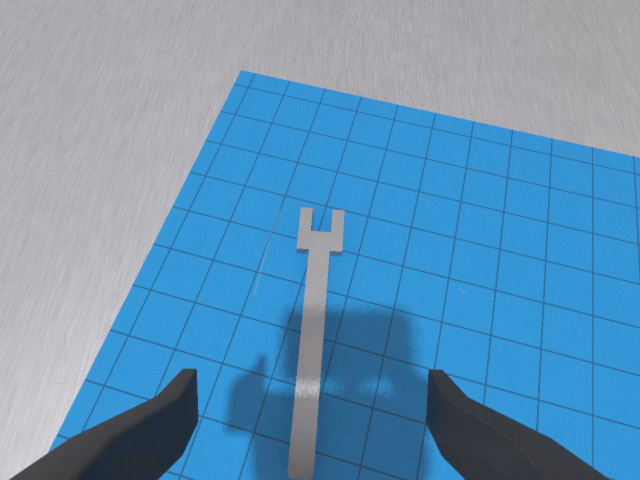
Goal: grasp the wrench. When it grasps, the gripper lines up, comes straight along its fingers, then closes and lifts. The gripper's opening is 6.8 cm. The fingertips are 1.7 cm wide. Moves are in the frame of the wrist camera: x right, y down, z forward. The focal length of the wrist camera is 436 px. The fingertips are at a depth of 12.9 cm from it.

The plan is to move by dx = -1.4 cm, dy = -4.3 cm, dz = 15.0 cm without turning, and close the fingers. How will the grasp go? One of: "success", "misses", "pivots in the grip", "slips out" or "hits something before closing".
success

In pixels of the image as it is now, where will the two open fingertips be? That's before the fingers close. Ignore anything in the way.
[241, 245] and [347, 246]

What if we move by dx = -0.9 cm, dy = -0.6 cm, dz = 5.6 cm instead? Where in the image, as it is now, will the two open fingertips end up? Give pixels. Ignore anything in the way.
[212, 335] and [372, 336]

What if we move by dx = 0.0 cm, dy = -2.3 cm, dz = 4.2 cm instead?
[227, 299] and [400, 300]

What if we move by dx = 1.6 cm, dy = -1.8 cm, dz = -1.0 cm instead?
[247, 343] and [495, 344]

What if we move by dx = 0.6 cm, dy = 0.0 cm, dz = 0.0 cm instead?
[219, 395] and [448, 395]

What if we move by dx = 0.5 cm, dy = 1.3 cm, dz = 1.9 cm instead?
[226, 413] and [426, 413]

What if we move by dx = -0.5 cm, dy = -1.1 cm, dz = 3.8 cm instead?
[212, 332] and [389, 333]
